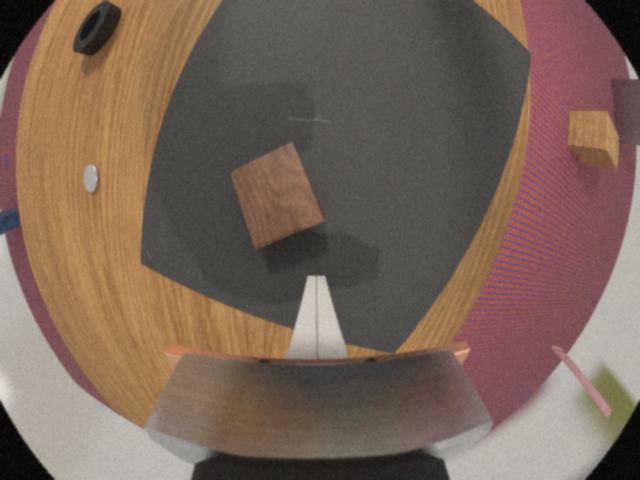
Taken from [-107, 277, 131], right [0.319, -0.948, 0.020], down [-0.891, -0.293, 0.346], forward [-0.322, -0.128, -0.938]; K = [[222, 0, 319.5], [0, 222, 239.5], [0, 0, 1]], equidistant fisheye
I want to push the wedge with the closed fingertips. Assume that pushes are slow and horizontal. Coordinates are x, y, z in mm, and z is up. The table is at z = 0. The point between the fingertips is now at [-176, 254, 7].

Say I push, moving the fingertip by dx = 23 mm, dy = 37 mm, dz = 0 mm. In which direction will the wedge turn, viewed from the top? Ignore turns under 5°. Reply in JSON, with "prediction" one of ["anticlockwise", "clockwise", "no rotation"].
{"prediction": "clockwise"}
